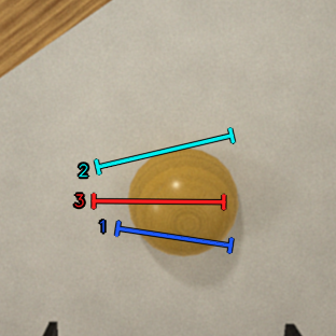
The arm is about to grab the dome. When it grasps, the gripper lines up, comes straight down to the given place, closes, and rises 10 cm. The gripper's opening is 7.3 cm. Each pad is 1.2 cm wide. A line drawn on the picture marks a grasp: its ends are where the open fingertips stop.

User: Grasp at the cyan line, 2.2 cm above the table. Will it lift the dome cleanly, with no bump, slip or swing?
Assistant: No
